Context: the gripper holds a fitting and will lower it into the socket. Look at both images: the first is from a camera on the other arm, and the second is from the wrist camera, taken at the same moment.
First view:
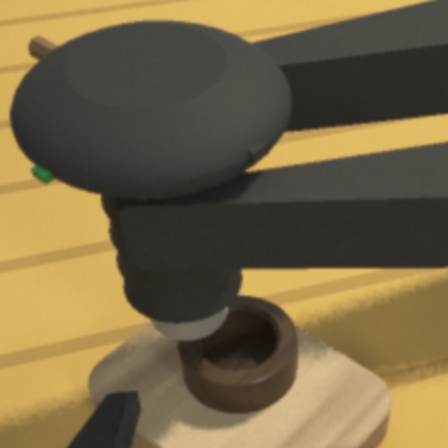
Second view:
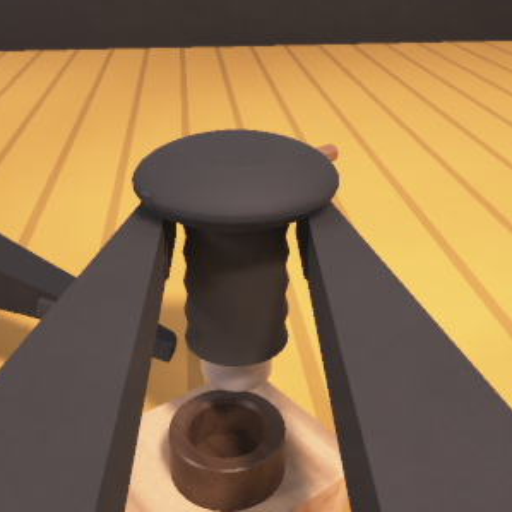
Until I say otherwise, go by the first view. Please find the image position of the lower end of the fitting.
(188, 312)
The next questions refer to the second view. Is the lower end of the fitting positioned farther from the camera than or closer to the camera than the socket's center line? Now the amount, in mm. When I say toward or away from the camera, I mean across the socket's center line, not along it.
9.4 mm farther
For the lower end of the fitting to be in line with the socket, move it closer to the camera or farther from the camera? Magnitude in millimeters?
9.4 mm closer
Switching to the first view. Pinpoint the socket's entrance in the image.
(237, 336)
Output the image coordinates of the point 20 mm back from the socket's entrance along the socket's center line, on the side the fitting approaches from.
(230, 268)
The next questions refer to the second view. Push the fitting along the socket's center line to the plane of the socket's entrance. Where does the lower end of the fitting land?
(237, 397)
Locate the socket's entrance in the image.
(227, 425)
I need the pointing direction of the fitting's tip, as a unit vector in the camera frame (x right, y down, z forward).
[0.00, 0.96, 0.26]
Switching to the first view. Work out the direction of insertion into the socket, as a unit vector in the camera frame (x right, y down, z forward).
[-0.02, 0.62, 0.78]
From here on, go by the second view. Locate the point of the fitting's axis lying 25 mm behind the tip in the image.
(236, 273)
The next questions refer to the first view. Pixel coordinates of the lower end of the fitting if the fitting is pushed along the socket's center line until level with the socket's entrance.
(192, 336)
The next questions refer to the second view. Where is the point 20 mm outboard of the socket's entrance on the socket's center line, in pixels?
(226, 347)
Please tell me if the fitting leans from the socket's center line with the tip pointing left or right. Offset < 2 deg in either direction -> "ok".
ok
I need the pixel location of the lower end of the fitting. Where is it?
(236, 369)
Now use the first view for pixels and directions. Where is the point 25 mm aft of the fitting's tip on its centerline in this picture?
(172, 217)
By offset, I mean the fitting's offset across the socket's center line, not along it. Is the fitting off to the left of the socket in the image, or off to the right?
It's off to the left.
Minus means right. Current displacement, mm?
9.5 mm
